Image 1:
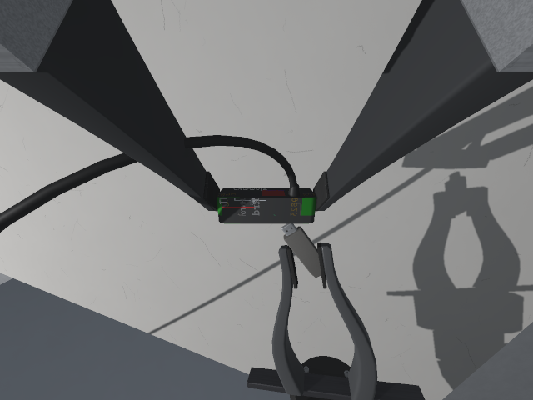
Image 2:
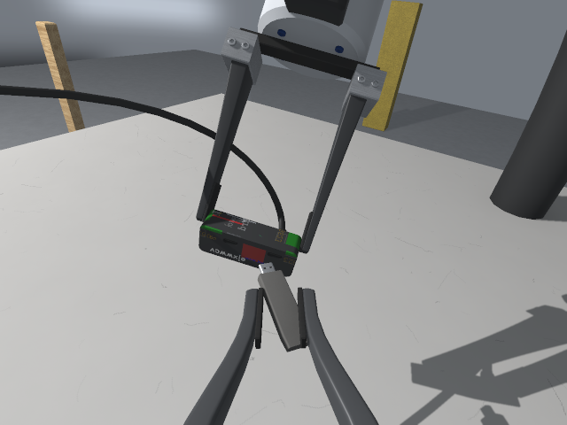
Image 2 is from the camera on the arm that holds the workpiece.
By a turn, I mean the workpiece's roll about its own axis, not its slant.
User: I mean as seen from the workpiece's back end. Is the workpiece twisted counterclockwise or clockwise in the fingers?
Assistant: clockwise

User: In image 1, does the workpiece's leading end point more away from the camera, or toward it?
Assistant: toward
